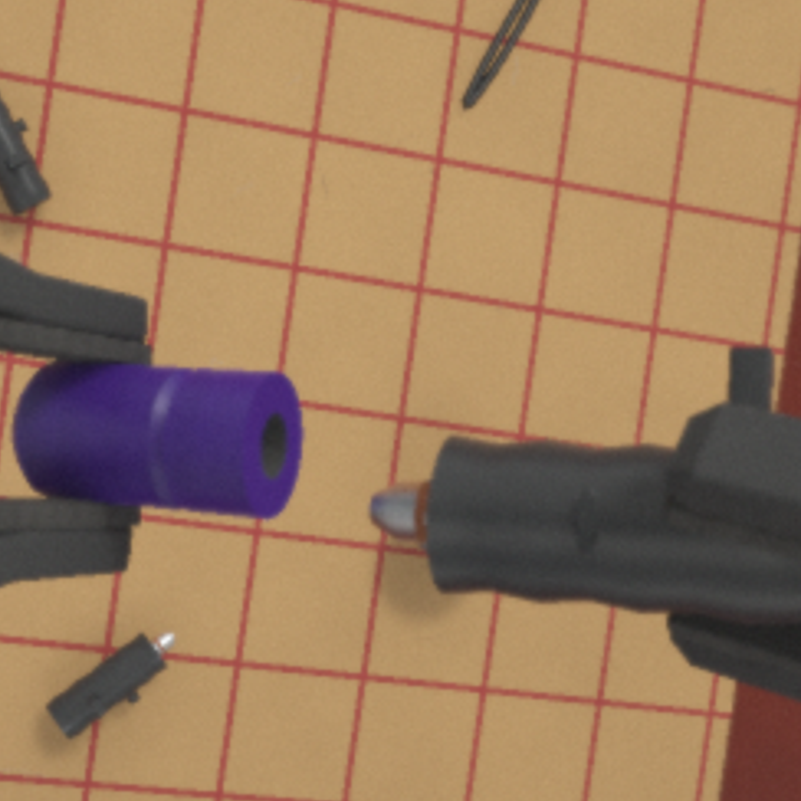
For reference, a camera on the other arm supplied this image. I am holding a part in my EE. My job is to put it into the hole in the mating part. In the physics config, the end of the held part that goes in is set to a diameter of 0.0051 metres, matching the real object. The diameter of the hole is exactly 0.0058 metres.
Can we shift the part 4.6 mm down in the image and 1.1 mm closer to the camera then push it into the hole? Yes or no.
No. That move goes the wrong way. Shift the part 4.6 mm up in the image and 1.1 mm closer to the camera. Then push it straight in.
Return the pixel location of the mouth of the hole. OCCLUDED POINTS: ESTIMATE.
(274, 445)
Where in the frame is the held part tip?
(375, 509)
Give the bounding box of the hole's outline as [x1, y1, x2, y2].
[260, 412, 287, 478]
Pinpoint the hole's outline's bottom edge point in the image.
(271, 478)
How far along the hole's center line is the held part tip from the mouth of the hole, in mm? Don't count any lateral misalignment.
9.3 mm
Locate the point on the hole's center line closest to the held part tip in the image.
(375, 453)
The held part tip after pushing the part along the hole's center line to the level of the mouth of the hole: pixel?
(274, 499)
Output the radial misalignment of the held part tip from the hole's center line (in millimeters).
4.8 mm
